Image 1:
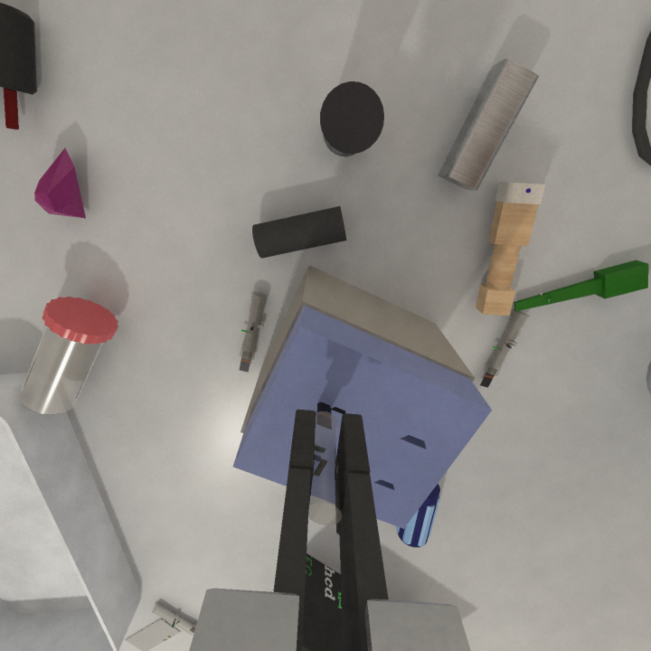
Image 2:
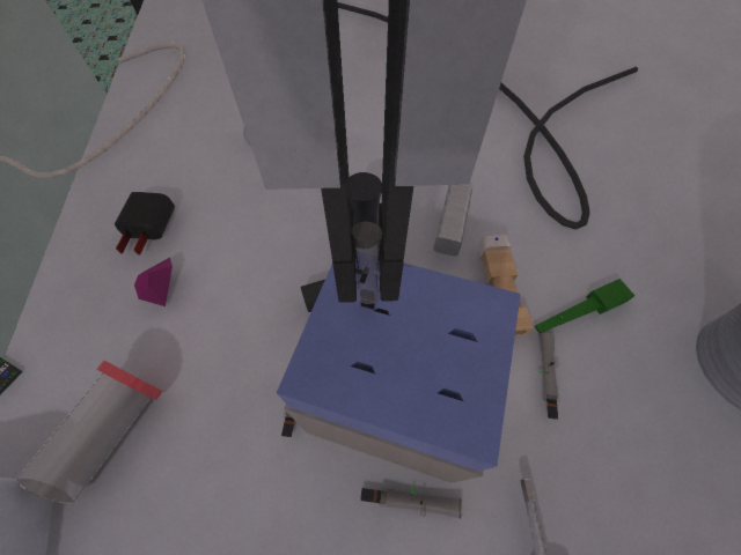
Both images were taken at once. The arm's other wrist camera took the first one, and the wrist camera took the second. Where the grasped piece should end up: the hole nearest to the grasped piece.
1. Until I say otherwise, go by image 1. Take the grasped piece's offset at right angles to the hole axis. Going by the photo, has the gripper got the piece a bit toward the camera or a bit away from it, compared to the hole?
A bit toward the camera, 2.9 mm.
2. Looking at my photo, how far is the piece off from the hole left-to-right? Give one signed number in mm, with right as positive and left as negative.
-5.4 mm
